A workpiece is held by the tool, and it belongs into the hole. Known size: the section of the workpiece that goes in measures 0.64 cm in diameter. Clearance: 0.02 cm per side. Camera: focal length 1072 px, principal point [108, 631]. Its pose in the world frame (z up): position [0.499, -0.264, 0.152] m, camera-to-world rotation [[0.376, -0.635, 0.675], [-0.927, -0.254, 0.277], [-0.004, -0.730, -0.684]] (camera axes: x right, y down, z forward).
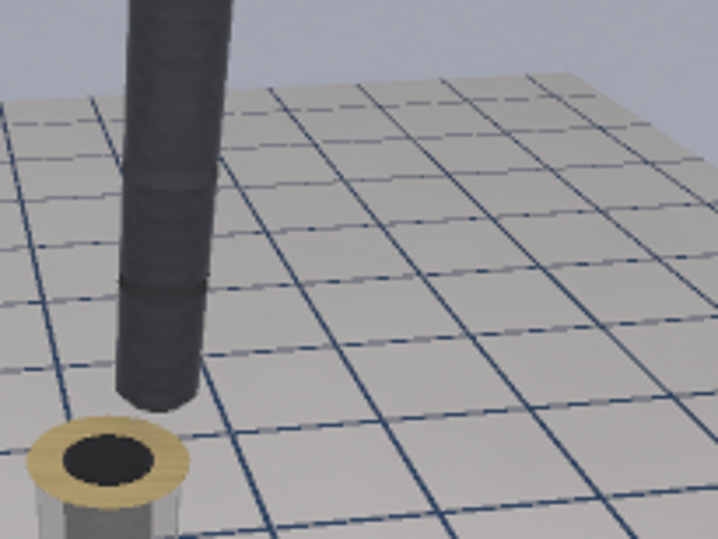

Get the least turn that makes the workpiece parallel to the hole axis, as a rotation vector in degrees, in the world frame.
[0, -3, 0]

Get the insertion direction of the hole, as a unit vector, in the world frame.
[0.00, 0.00, -1.00]

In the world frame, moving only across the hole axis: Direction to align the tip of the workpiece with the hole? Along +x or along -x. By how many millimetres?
6 mm -x

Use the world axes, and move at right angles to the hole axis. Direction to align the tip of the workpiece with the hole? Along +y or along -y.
+y

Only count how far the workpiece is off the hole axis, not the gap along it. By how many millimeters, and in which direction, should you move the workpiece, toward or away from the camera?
5 mm toward the camera

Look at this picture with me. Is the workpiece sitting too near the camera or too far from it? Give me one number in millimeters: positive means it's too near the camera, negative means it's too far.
-5 mm

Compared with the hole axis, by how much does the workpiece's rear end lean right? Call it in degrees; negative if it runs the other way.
1

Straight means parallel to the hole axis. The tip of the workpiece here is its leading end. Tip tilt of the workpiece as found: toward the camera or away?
As found, the tip is tilted 3° toward the camera.

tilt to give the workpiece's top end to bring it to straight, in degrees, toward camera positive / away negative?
+3°
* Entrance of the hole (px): [108, 459]
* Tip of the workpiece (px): [156, 398]
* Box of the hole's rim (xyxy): [62, 434, 154, 486]
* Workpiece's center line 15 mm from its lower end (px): [168, 197]
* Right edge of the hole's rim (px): [154, 460]
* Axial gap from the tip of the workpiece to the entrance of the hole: 2 mm
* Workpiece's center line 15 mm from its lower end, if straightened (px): [162, 200]
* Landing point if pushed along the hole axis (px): [155, 421]
